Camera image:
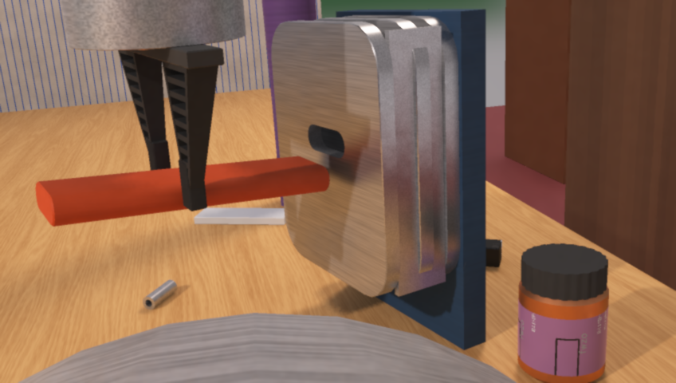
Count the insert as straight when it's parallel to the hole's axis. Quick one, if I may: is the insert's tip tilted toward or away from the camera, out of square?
Away
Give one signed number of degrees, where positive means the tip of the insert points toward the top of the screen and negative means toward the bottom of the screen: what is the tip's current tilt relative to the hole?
-4.5
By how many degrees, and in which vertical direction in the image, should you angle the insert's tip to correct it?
4.5° up
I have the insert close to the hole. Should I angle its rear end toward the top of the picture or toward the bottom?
Bottom
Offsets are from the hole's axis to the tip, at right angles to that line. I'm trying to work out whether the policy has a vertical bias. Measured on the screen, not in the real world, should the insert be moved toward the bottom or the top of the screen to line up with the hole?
Top
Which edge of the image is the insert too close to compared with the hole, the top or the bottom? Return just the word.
bottom
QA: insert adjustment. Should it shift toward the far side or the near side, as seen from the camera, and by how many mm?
Near side, 7 mm
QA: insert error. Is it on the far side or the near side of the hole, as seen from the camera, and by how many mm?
Far side, 7 mm
